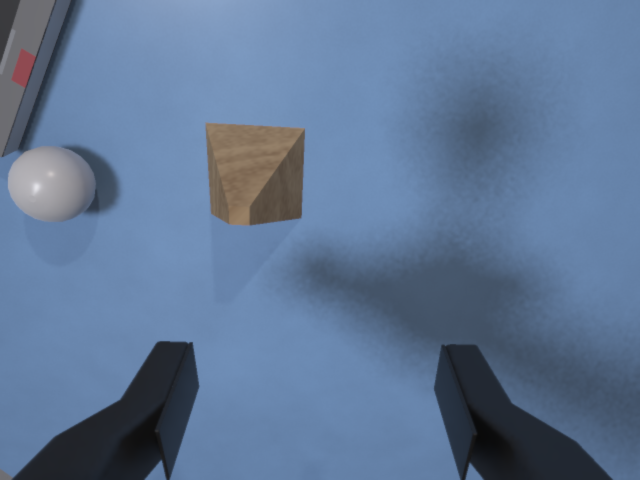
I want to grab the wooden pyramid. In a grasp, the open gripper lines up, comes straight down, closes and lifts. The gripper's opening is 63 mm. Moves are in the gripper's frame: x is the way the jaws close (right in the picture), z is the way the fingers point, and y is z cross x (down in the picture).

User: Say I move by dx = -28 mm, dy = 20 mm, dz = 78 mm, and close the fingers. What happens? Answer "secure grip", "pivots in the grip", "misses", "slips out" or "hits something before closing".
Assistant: misses
